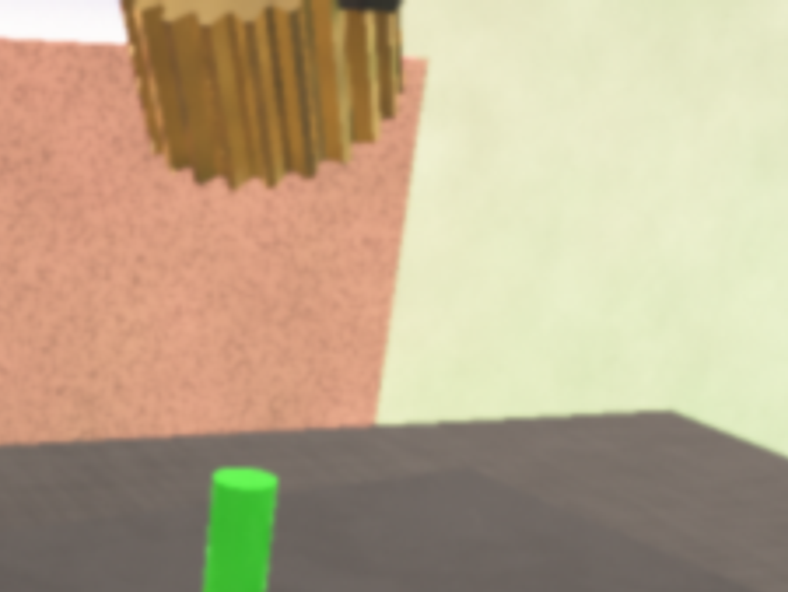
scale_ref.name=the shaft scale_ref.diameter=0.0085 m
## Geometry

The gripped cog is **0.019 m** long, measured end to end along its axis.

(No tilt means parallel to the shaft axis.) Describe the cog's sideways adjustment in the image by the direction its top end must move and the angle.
Right, 12°

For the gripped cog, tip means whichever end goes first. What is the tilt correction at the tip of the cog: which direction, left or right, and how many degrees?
Left, 12°

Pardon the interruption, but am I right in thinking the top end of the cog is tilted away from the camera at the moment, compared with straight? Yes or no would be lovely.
No

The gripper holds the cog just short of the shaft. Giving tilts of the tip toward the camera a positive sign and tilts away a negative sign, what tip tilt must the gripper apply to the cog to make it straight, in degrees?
+30°

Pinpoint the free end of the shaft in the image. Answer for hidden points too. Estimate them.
(245, 478)

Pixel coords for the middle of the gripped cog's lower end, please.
(272, 104)

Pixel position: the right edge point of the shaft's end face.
(277, 481)

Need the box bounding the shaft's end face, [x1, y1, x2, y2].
[213, 468, 276, 488]

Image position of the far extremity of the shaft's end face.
(246, 469)

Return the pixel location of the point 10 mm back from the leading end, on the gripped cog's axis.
(262, 22)

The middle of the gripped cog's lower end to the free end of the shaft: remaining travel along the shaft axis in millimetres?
44.2 mm

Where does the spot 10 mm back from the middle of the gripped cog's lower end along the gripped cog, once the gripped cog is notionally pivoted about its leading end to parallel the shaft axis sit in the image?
(282, 6)

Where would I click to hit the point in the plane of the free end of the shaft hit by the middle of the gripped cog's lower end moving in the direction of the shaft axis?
(237, 471)
